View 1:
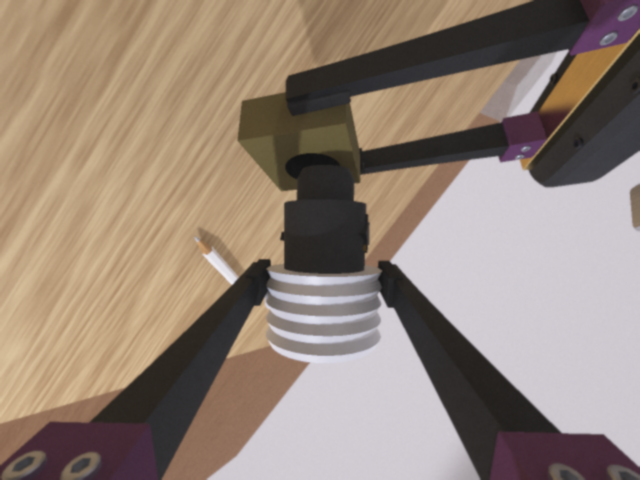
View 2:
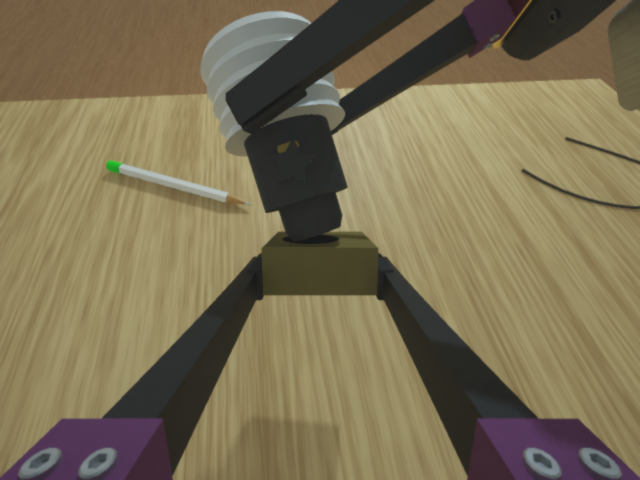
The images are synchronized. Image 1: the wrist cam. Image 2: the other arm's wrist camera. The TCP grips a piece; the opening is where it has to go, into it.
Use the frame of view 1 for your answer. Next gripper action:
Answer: Tilt the piece's rear end 18 degrees towards the camera, pivoting on its tip. Shift the piece 7 mm left and 5 mm away from the camera. Then guide it straight in.
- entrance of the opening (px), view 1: [313, 169]
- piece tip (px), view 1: [325, 170]
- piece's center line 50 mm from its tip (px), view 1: [324, 269]
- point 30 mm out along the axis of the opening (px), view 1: [311, 222]
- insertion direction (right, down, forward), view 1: [0.02, -0.96, 0.28]
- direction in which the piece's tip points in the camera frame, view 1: [0.02, -1.00, -0.02]
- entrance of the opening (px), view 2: [310, 238]
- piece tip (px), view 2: [317, 233]
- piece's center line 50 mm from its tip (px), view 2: [285, 133]
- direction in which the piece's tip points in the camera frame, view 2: [0.29, 0.95, 0.09]
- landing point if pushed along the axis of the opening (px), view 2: [317, 241]
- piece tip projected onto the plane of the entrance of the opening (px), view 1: [325, 164]
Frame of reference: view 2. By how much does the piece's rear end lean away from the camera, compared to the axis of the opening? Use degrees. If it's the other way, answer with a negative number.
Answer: 5
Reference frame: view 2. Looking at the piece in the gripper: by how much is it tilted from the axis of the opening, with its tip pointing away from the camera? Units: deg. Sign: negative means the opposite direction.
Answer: -5
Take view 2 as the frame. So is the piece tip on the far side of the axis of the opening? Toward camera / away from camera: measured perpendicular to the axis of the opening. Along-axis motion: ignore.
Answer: no
